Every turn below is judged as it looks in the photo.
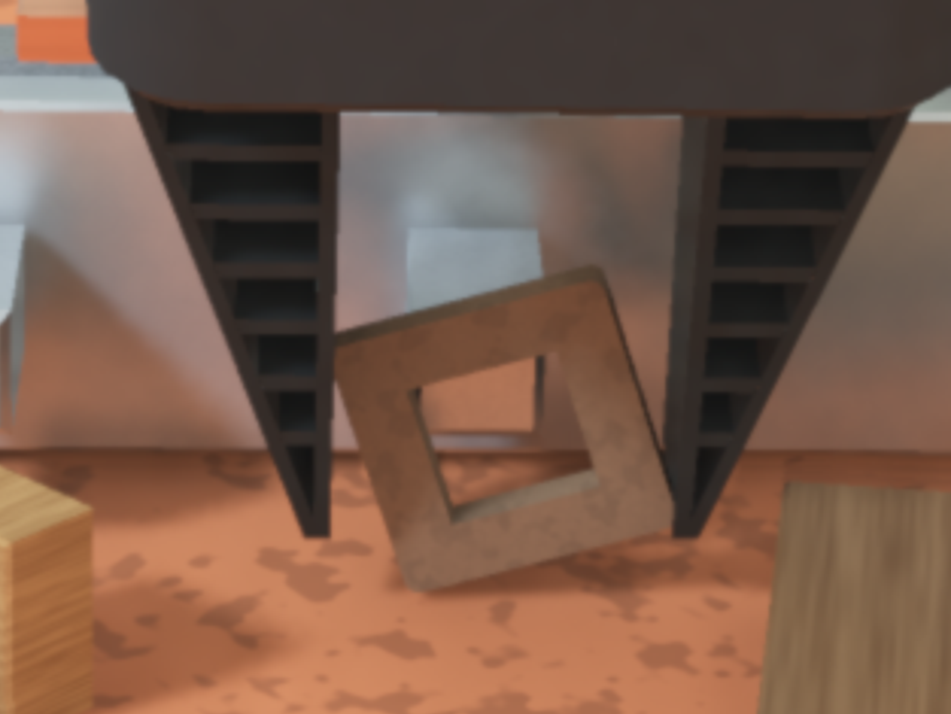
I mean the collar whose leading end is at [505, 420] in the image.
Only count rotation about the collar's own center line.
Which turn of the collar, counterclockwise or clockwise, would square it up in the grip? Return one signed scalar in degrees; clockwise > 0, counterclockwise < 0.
18
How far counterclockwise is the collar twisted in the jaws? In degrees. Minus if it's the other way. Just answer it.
18
